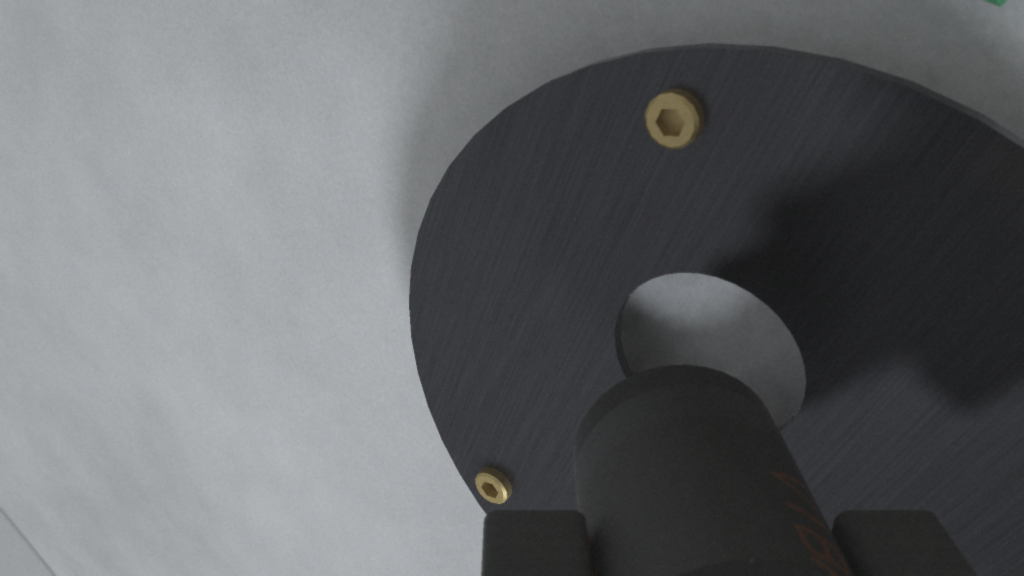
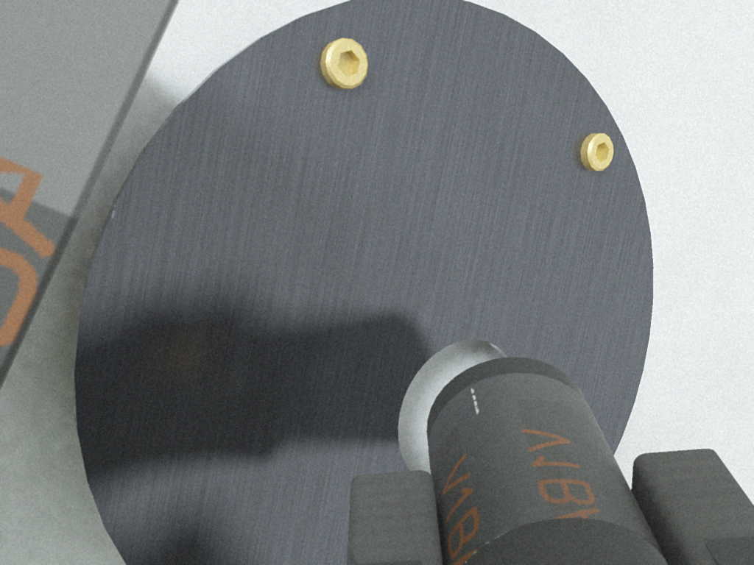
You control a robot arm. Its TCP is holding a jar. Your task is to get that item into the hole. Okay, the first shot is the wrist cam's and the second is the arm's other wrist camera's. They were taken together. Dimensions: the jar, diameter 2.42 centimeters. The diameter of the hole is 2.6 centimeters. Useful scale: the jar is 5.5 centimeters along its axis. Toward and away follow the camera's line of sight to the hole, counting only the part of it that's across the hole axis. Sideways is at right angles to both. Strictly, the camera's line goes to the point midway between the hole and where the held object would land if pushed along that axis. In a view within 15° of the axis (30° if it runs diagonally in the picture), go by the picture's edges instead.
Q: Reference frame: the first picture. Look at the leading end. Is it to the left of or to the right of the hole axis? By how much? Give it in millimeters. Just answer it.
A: 3 mm right

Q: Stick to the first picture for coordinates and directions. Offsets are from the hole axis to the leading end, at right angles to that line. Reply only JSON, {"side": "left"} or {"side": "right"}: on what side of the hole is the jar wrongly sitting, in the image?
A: {"side": "right"}

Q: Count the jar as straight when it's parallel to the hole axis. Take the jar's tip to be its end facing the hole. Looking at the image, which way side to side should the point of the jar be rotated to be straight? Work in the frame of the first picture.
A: Right

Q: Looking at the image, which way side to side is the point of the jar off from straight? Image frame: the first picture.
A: Left

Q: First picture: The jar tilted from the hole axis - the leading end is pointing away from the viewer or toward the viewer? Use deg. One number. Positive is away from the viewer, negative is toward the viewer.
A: 22

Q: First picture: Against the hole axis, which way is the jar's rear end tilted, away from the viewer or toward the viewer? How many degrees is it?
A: 22° toward

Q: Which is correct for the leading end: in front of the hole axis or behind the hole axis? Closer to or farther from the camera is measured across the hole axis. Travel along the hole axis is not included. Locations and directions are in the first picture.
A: Behind

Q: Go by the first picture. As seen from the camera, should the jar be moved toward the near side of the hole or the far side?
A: near
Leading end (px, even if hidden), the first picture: (671, 444)
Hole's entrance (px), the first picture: (704, 362)
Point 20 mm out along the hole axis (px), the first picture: (637, 454)
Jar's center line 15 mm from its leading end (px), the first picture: (695, 525)
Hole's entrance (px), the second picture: (462, 414)
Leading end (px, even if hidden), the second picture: (505, 419)
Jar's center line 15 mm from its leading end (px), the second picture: (524, 486)
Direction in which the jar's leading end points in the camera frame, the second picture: [0.00, -0.40, 0.92]
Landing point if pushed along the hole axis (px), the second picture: (454, 395)
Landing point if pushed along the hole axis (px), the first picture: (710, 388)

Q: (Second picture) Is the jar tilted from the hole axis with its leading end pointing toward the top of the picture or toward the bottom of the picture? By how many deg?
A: 27° up
